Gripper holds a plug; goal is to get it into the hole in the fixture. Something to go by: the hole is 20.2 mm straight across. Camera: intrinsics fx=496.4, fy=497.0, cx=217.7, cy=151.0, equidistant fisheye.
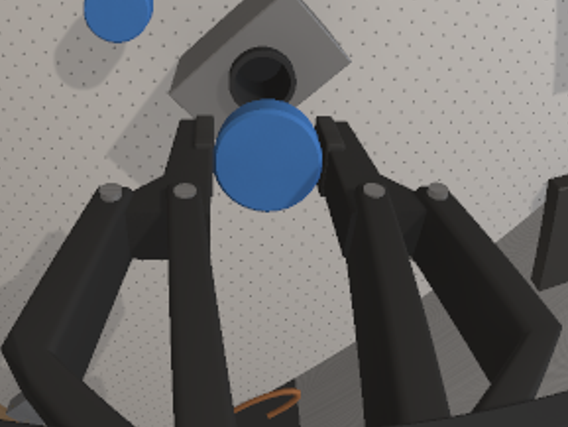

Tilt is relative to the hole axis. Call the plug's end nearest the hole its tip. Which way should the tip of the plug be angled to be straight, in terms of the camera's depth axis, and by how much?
Toward the camera, 8.6°
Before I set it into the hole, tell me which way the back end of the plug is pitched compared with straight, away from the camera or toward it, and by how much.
Toward the camera by 8.6°
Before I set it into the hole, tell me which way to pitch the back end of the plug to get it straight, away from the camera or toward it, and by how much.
Away from the camera by 8.6°
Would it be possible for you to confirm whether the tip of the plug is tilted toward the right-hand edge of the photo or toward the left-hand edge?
It is tilted toward the right-hand edge.
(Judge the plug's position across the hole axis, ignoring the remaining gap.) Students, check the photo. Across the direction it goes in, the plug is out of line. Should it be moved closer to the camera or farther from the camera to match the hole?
Closer
